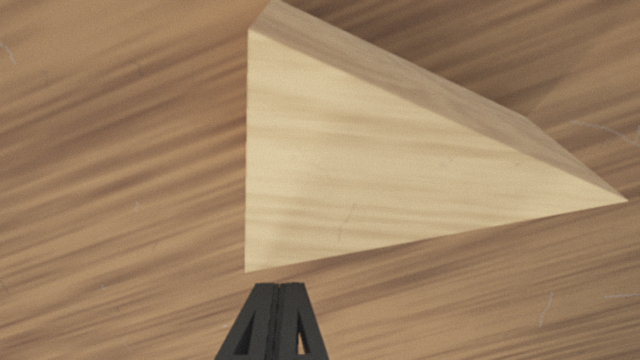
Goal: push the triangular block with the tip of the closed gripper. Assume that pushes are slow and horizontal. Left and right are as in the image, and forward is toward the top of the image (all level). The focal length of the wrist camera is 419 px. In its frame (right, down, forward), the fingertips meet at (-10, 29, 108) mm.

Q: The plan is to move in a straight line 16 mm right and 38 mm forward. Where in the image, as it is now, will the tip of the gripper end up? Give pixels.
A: (348, 160)

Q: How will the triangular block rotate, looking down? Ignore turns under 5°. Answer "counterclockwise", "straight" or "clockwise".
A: clockwise

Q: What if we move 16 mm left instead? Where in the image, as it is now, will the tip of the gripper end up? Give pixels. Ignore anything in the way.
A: (219, 294)

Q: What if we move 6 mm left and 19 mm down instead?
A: (263, 246)

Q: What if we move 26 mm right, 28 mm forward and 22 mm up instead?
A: (409, 267)

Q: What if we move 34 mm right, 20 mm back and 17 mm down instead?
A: (394, 300)
